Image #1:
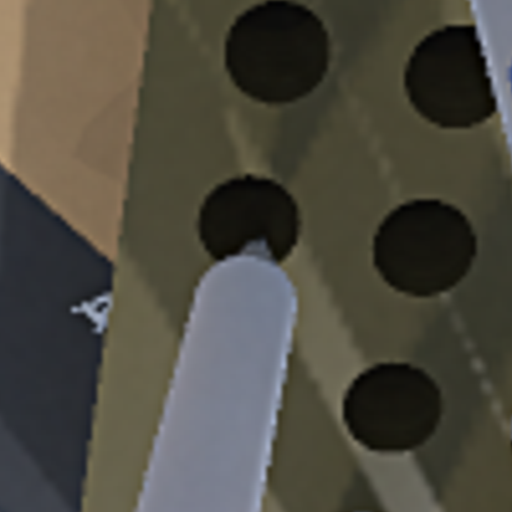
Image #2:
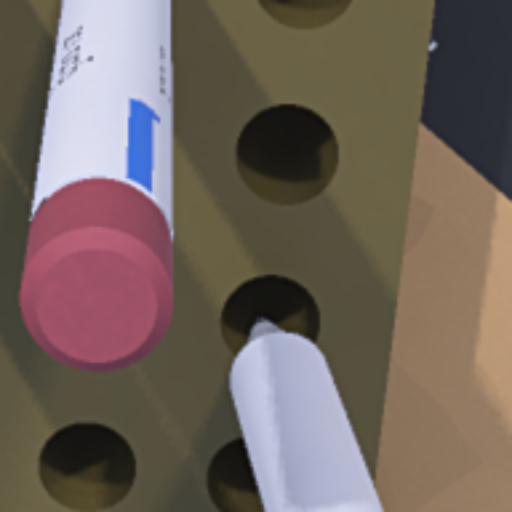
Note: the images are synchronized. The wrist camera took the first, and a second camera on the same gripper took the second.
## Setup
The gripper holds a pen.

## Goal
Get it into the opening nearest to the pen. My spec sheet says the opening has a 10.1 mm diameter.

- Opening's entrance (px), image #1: [249, 224]
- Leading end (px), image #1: [259, 241]
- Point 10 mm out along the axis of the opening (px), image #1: [248, 260]
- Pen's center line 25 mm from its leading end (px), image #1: [236, 341]
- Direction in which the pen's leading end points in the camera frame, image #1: [0.16, -0.48, 0.86]
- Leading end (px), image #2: [260, 321]
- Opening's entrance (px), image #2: [270, 322]
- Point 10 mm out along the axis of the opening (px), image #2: [274, 359]
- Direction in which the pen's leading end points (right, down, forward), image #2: [-0.15, -0.47, 0.87]
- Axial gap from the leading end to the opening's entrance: 2.0 mm
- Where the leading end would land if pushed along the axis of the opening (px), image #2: [259, 314]
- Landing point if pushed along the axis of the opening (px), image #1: [259, 233]
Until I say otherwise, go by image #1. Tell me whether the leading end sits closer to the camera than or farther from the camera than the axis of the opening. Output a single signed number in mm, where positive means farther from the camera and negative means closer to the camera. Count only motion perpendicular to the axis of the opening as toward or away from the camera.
1.0
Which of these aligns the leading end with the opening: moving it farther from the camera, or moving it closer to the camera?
Closer
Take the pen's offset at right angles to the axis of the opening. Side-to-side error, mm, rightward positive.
1.1 mm
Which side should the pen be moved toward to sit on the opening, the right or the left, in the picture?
left
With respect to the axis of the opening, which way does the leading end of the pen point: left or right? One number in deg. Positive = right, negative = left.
5
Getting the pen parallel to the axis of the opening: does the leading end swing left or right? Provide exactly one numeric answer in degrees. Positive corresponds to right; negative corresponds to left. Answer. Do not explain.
-5
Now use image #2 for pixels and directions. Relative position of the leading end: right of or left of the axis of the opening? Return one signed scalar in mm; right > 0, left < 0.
-1.0
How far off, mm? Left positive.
1.0 mm
